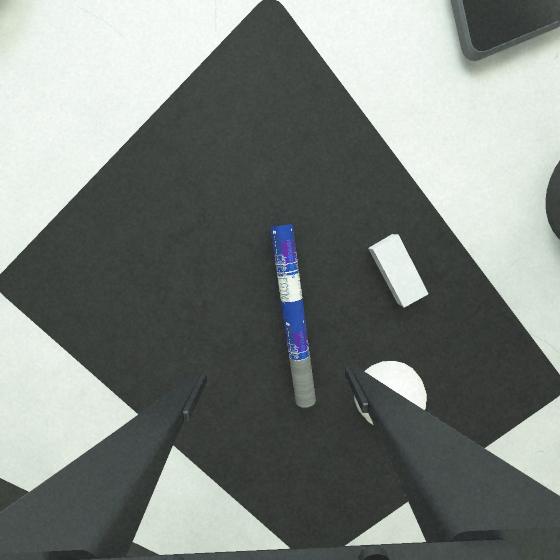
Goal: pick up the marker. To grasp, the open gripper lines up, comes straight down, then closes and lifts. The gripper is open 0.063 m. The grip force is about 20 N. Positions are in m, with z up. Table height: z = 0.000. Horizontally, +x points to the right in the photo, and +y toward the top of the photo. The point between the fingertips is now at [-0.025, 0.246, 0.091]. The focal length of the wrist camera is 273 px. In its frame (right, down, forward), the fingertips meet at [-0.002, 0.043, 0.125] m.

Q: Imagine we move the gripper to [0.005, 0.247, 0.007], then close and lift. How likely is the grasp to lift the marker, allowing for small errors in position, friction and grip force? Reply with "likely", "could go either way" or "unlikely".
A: likely

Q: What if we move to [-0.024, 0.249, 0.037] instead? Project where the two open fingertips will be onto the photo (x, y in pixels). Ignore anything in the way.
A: [228, 328] and [325, 324]

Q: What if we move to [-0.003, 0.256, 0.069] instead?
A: [258, 338] and [376, 333]

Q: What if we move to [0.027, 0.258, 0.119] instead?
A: [334, 389] and [513, 381]

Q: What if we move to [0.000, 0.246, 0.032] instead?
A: [265, 329] and [360, 325]

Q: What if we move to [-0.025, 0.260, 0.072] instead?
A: [214, 332] and [336, 327]

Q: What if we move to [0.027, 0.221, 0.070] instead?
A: [313, 397] and [427, 392]

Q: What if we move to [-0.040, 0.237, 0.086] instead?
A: [178, 389] and [310, 383]
